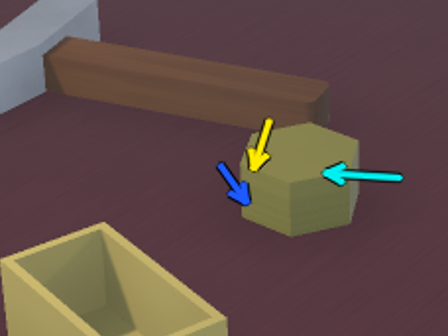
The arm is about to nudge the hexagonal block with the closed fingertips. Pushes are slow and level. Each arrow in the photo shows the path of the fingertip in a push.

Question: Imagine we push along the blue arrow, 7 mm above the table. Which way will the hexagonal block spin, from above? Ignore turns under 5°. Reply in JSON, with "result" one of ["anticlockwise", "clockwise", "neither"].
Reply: {"result": "anticlockwise"}
